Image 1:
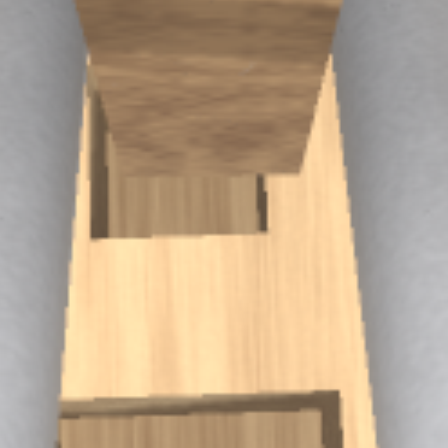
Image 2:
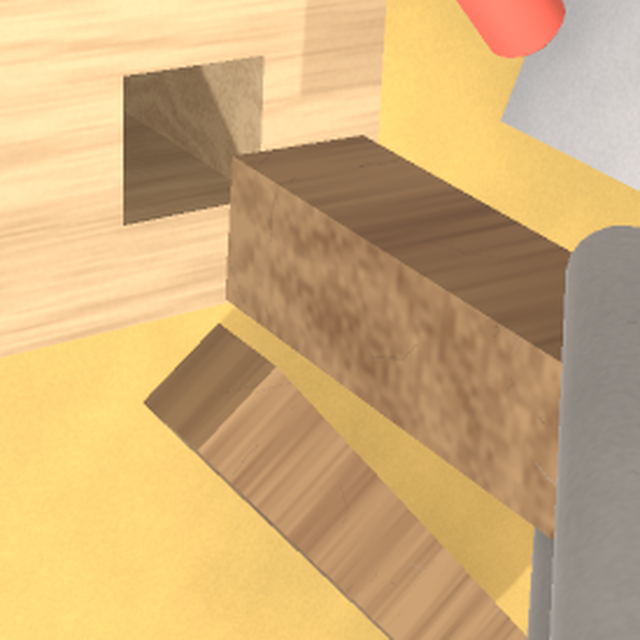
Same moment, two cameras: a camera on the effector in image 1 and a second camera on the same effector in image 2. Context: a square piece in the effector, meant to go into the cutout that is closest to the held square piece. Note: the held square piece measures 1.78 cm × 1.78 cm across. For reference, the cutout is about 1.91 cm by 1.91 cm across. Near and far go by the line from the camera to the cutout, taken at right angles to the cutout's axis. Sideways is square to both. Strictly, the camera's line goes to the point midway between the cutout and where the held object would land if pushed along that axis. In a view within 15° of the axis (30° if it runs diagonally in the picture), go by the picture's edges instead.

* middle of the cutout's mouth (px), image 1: (176, 146)
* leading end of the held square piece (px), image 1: (210, 88)
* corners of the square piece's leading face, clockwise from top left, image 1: (122, 3), (294, 0), (300, 175), (123, 177)
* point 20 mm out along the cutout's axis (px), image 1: (172, 116)
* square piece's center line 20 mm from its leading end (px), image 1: (209, 49)
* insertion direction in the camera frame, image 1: [0.03, 0.35, 0.94]
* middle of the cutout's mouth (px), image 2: (194, 139)
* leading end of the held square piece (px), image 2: (294, 216)
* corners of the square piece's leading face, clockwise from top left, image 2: (232, 155), (363, 135), (352, 271), (225, 299)
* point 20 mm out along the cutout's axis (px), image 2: (282, 195)
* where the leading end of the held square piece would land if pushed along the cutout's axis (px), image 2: (215, 164)
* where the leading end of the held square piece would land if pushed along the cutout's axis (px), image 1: (210, 117)
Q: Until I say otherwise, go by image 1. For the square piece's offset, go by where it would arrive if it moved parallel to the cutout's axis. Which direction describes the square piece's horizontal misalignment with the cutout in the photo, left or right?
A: Right
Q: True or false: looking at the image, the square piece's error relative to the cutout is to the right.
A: True
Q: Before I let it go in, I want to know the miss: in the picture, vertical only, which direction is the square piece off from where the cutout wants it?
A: Up
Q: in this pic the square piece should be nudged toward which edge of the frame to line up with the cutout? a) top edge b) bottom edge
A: b
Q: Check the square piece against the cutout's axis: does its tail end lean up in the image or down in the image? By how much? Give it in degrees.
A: 0 degrees
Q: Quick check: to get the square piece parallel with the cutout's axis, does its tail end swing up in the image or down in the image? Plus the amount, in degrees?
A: 0 degrees
